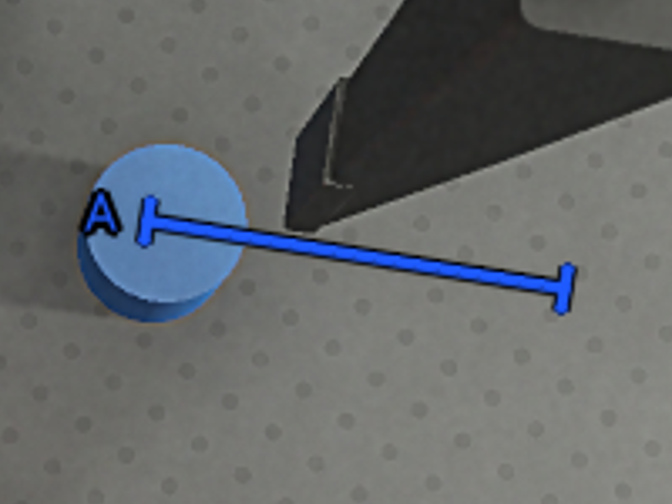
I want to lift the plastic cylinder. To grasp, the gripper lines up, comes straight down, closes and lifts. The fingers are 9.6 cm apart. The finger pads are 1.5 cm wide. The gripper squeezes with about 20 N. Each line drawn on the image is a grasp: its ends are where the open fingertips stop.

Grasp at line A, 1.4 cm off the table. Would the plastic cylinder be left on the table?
Yes.
